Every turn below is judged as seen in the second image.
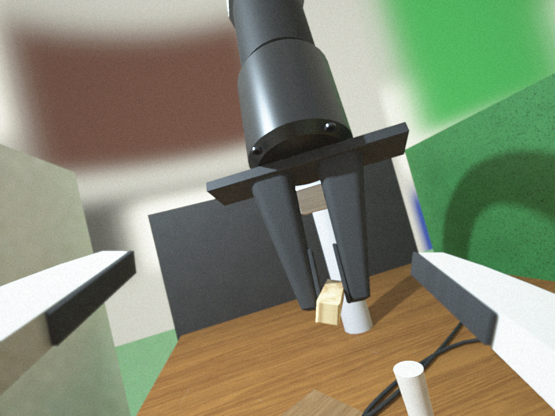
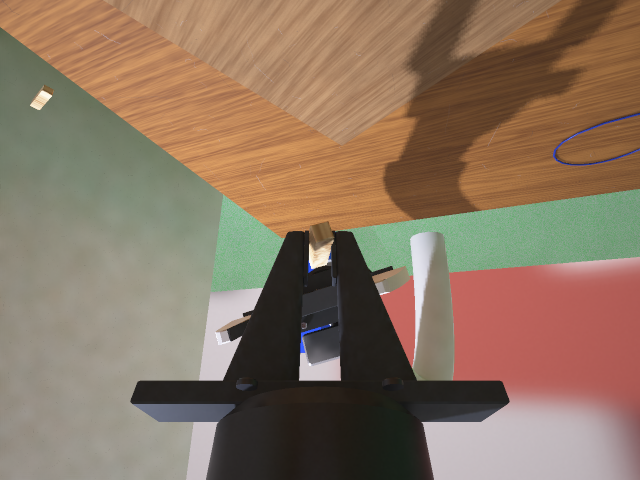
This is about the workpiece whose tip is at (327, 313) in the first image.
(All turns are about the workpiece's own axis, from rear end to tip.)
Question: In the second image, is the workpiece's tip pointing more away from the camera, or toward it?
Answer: away
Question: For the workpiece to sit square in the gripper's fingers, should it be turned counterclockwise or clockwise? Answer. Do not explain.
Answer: clockwise
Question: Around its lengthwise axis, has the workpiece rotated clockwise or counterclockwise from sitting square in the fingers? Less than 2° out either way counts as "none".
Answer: counterclockwise
